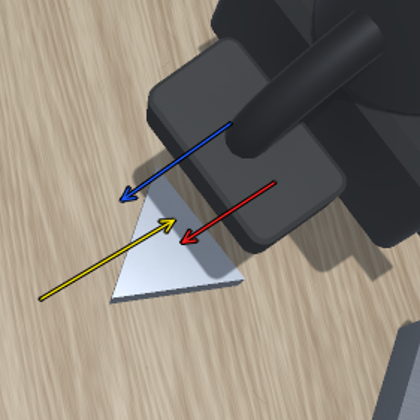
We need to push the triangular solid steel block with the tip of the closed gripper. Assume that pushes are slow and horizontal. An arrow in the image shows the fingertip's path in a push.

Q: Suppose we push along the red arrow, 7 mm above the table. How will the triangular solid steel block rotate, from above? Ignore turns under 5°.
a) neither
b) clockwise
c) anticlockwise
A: a
